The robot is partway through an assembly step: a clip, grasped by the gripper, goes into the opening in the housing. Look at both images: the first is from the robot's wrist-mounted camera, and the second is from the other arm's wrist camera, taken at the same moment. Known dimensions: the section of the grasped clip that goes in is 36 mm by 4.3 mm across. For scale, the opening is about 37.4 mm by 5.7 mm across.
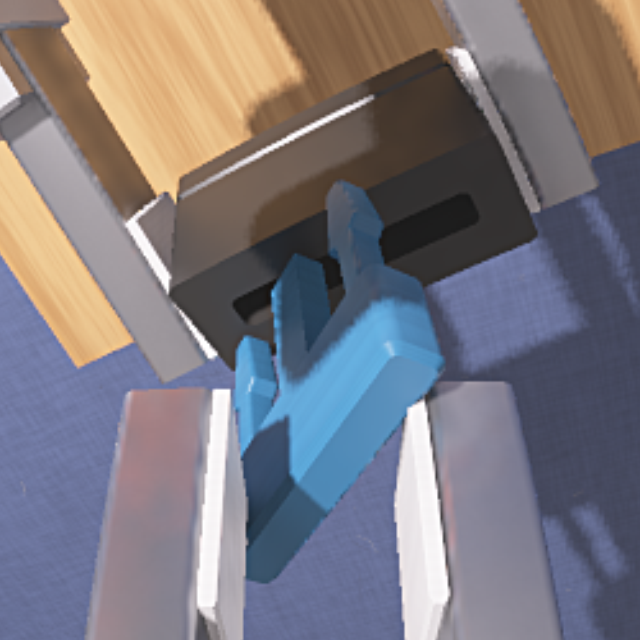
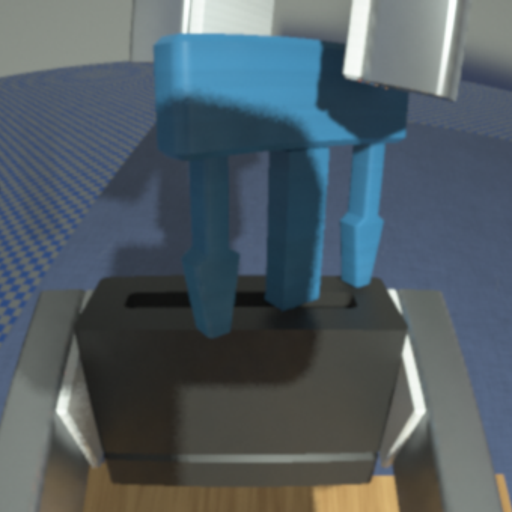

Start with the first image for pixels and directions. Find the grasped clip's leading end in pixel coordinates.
[296, 275]

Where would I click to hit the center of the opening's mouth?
[353, 260]

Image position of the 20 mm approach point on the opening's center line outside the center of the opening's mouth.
[373, 351]

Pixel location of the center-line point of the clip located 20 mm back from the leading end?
[307, 369]

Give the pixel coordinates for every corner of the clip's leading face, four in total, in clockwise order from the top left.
[337, 178], [366, 190], [261, 360], [235, 352]

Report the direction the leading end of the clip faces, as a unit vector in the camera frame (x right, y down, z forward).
[-0.06, -0.78, 0.63]

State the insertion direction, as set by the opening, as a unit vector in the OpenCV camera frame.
[-0.06, -0.78, 0.63]

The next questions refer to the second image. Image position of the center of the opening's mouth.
[240, 299]

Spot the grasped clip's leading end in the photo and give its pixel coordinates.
[291, 301]

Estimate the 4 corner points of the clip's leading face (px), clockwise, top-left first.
[194, 325], [353, 274], [371, 282], [210, 338]

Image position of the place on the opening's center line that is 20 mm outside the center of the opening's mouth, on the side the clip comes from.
[240, 175]

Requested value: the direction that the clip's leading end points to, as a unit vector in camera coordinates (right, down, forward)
[0.00, 0.82, 0.57]

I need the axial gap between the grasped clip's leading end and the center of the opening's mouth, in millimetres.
0.8

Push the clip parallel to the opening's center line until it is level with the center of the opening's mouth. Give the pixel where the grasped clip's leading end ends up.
[291, 306]

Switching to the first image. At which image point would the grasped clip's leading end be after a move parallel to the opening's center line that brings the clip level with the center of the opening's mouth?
[295, 272]

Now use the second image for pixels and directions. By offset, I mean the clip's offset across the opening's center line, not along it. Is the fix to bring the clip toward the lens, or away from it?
Away from the lens, 1.8 mm.

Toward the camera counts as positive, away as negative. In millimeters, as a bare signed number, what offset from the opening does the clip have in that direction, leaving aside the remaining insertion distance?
1.8

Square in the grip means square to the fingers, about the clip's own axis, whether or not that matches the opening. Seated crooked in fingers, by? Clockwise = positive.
+28.7°

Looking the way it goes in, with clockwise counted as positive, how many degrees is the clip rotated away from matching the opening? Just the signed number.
-34.8

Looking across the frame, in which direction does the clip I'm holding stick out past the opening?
To the right.

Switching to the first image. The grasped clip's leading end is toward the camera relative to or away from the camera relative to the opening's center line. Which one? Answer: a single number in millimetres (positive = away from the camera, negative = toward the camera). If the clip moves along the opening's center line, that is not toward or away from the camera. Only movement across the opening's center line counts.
0.5
